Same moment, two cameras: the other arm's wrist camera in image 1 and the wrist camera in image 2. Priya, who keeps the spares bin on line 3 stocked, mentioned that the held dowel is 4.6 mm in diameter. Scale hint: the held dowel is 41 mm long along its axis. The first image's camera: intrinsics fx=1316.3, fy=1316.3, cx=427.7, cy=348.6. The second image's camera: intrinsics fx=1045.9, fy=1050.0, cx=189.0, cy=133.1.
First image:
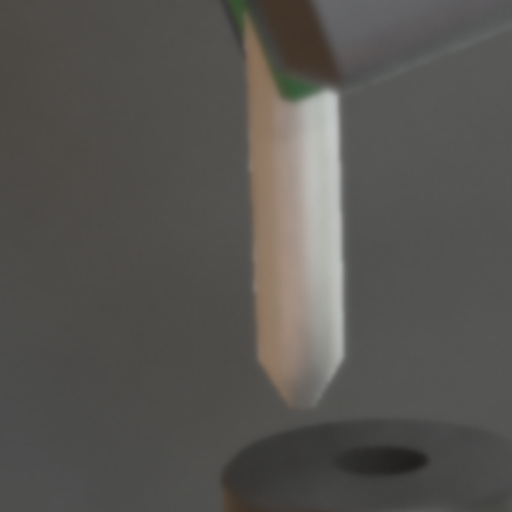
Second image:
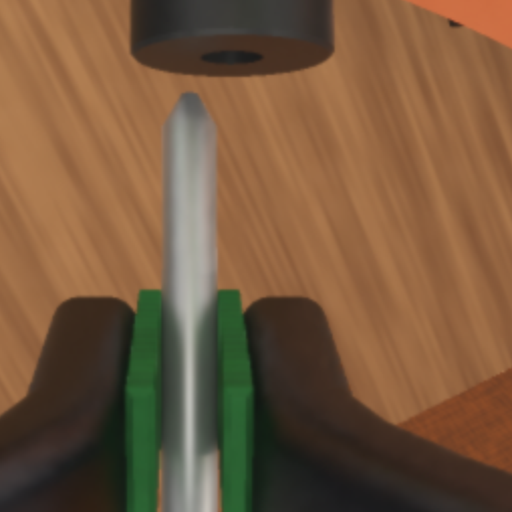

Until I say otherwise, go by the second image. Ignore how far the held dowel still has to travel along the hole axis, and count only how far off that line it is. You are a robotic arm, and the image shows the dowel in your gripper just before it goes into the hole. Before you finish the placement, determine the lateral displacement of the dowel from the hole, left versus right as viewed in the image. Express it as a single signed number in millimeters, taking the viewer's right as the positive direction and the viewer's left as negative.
-4 mm
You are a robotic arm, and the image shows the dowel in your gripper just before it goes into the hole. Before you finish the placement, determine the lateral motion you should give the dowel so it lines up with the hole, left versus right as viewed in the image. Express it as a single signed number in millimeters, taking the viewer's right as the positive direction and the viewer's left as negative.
+4 mm
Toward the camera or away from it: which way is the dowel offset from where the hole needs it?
Away
